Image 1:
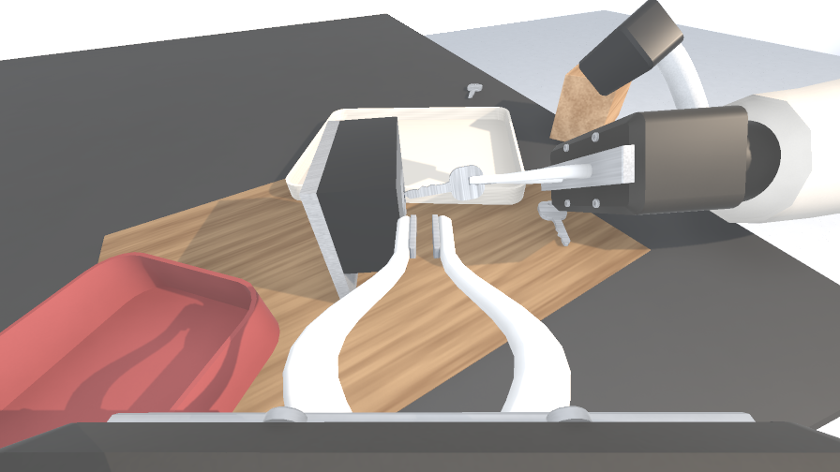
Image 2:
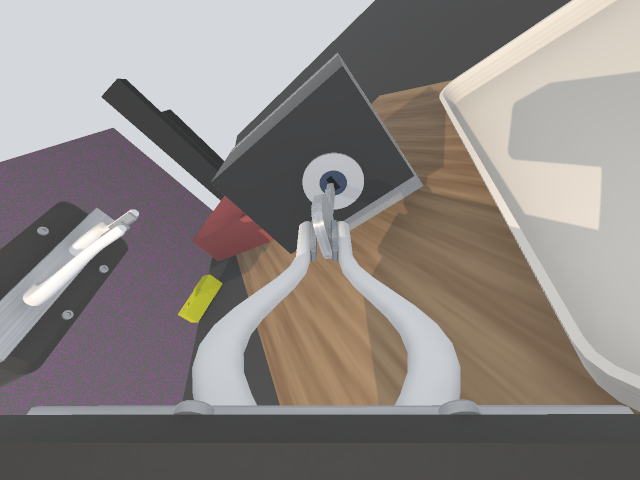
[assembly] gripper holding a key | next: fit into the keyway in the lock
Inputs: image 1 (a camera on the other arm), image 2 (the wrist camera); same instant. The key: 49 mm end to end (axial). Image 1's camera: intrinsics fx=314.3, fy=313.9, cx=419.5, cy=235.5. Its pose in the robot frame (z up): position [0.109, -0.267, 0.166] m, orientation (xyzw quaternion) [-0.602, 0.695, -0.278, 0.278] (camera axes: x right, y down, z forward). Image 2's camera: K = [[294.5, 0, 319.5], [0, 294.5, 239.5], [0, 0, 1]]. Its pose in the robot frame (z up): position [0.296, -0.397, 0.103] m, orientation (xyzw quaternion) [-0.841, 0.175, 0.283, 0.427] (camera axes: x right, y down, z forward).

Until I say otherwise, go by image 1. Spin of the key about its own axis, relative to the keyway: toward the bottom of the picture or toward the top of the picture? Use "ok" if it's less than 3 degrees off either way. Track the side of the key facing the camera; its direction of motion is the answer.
Up
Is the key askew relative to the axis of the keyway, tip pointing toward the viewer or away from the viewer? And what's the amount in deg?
Away, 4 degrees
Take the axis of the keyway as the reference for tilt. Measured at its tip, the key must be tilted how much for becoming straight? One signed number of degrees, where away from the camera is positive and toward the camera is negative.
-4°
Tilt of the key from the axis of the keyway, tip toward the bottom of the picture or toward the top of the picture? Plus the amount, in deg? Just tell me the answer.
Down, 6 degrees
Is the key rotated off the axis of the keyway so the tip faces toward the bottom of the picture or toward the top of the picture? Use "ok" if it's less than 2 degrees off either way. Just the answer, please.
Down
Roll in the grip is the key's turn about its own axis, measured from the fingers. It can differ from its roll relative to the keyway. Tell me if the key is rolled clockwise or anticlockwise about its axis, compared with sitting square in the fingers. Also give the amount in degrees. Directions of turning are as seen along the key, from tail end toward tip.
Anticlockwise, 15 degrees
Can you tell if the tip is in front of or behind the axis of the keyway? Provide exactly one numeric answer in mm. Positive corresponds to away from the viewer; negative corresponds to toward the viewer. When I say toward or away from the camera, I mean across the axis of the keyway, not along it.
-1
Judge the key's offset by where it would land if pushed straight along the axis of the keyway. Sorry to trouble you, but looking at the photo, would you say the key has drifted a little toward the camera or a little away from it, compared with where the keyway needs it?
toward
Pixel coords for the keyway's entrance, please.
(404, 192)
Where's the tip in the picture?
(404, 193)
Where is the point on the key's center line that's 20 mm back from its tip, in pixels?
(436, 188)
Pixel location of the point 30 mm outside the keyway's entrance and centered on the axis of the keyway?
(452, 189)
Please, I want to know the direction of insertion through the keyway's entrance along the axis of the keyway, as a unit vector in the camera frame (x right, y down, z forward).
[-1.00, 0.07, 0.00]
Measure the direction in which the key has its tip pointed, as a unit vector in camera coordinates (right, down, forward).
[-0.98, 0.16, 0.09]
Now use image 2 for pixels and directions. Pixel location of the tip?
(330, 185)
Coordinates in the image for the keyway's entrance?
(333, 183)
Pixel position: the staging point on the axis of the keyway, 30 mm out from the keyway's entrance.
(335, 219)
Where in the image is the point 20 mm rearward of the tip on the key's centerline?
(328, 203)
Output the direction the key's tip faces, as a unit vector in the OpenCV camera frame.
[0.08, -0.53, 0.84]
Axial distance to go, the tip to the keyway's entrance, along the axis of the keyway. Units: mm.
0 mm
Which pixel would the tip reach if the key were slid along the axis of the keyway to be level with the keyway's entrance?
(330, 185)
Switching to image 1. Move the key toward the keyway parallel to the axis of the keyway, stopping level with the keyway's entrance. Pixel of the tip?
(404, 193)
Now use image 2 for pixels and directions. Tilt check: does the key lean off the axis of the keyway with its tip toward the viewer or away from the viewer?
Away
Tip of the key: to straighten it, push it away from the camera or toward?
Toward
